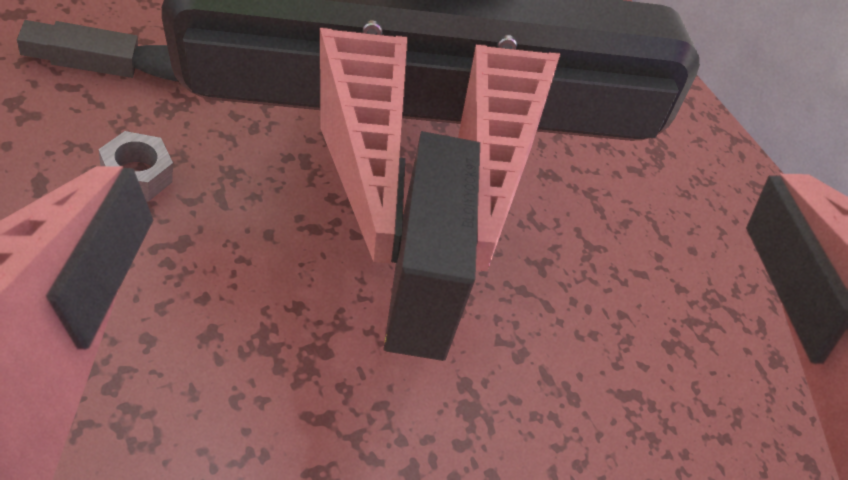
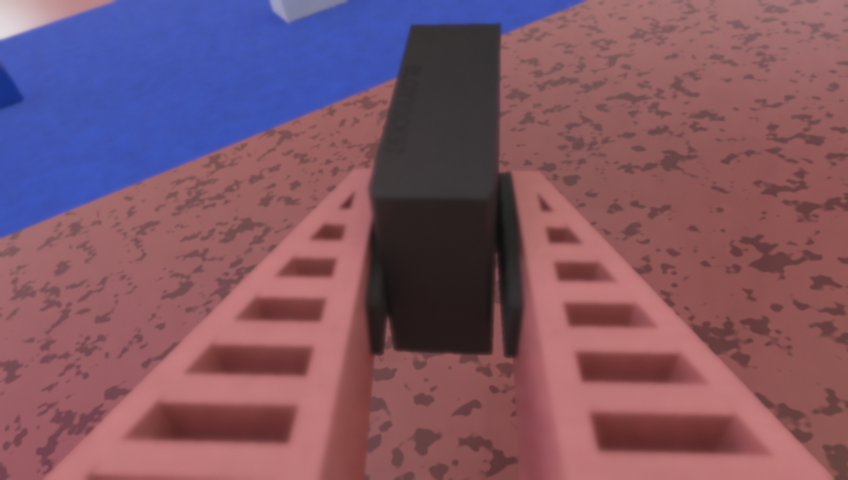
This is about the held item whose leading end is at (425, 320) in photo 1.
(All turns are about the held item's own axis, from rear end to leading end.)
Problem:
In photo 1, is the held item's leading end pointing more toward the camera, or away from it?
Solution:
Toward
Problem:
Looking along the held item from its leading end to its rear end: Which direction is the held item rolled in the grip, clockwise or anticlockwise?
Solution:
Clockwise
